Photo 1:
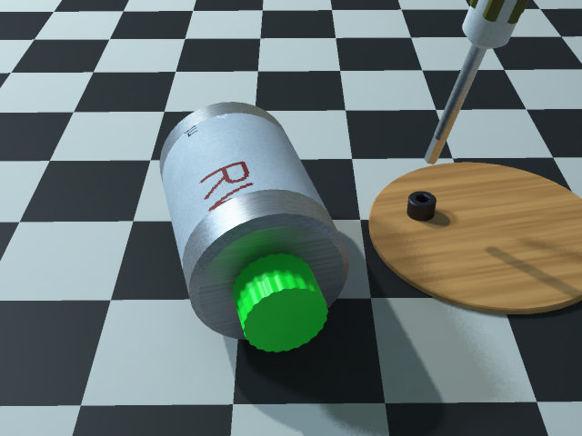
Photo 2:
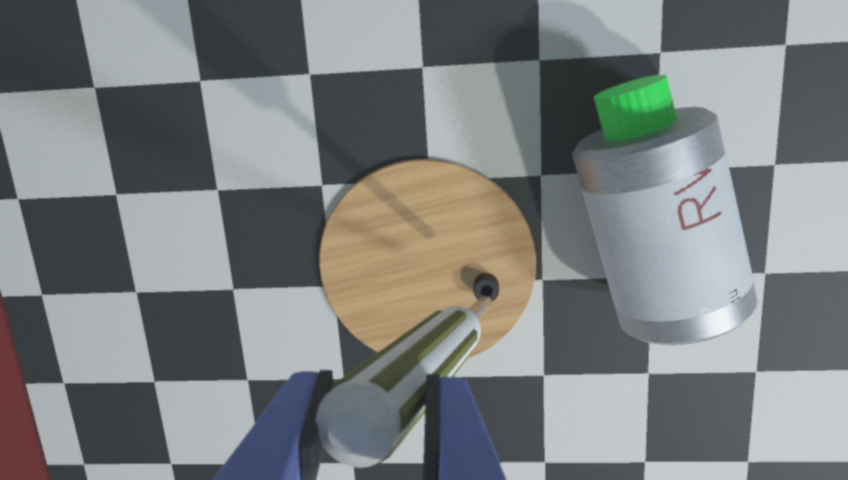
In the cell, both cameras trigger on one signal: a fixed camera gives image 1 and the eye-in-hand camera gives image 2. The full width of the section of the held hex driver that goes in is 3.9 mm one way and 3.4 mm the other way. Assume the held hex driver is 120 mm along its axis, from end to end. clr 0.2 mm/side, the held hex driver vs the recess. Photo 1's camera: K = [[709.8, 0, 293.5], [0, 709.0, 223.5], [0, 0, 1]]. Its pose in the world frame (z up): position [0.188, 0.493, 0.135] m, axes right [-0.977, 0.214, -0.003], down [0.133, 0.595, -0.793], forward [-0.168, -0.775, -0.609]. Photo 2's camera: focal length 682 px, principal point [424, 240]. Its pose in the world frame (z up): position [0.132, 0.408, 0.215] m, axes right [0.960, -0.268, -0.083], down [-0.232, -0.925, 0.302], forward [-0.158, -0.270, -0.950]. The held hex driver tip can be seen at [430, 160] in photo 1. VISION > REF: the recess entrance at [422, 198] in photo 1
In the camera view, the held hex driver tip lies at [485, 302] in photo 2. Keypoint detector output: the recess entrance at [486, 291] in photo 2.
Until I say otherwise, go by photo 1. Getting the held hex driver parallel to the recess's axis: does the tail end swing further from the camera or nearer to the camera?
further
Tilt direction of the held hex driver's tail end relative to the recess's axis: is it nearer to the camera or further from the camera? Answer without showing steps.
nearer
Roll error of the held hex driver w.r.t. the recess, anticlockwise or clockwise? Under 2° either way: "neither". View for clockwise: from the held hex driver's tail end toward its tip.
clockwise
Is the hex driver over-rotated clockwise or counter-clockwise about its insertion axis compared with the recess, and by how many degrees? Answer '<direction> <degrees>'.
clockwise 18
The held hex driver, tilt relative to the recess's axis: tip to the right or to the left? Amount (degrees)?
left, 11°
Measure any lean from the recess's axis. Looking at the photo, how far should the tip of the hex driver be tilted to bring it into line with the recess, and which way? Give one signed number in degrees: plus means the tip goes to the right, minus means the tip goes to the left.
11°
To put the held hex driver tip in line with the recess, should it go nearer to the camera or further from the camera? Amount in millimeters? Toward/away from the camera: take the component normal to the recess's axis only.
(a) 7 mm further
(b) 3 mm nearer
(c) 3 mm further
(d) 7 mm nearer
c
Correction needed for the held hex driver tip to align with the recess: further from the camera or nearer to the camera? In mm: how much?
further, 3 mm
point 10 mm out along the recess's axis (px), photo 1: [426, 170]
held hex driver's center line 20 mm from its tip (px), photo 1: [452, 109]
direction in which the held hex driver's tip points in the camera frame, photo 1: [-0.14, 0.61, 0.78]
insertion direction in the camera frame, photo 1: [0.00, 0.79, 0.61]
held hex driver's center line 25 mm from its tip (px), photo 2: [471, 315]
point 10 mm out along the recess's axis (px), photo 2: [486, 303]
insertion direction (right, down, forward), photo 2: [0.08, -0.30, 0.95]
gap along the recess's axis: 15 mm
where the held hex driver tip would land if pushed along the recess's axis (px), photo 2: [485, 283]
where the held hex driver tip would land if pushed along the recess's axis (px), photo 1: [424, 203]
